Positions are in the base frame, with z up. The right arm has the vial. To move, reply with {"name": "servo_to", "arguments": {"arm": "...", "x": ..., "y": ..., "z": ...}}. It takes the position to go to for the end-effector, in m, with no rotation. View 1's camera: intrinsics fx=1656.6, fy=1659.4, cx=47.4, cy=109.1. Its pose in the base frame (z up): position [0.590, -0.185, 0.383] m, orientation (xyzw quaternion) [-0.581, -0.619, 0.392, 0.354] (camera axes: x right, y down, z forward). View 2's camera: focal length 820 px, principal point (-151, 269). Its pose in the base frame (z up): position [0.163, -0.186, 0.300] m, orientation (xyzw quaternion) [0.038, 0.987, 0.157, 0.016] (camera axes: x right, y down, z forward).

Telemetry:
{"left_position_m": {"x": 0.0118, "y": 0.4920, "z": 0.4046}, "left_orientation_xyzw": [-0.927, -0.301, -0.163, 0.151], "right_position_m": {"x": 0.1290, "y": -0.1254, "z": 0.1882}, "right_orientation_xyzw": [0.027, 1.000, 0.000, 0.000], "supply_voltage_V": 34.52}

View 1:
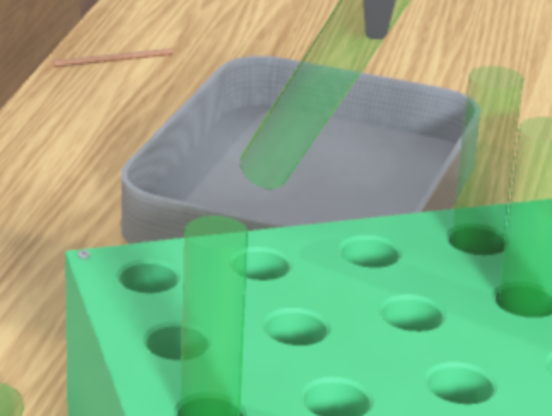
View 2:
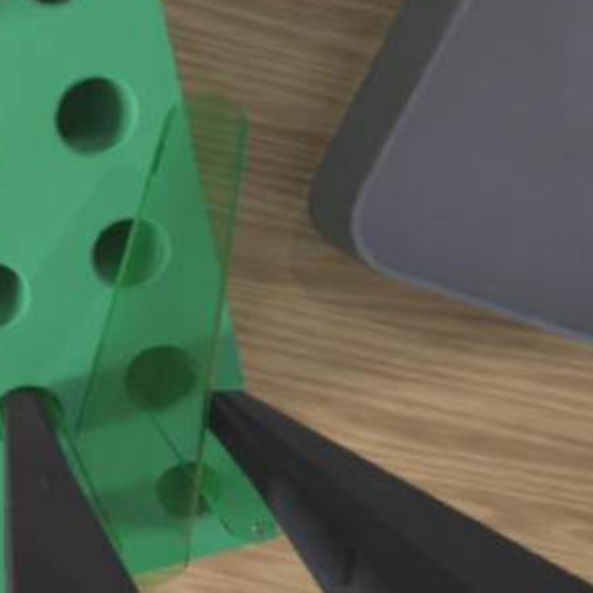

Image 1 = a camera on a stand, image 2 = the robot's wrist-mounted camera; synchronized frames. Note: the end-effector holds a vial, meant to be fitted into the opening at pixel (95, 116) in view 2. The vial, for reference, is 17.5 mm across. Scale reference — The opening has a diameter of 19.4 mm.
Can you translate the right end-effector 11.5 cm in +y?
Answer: {"name": "servo_to", "arguments": {"arm": "right", "x": 0.1290, "y": -0.0104, "z": 0.1882}}

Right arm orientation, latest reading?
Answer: [0.027, 1.000, 0.000, 0.000]

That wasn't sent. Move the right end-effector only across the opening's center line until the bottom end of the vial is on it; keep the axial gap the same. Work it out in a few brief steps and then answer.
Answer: Now at {"x": 0.1290, "y": -0.1254, "z": 0.1882}
Move by {"x": 0.0169, "y": -0.0004, "z": 0.0000}
x: 0.1290 + 0.0169 = 0.1459
y: -0.1254 - 0.0004 = -0.1258
z: 0.1882 + 0.0000 = 0.1882
So: {"name": "servo_to", "arguments": {"arm": "right", "x": 0.1459, "y": -0.1258, "z": 0.1882}}
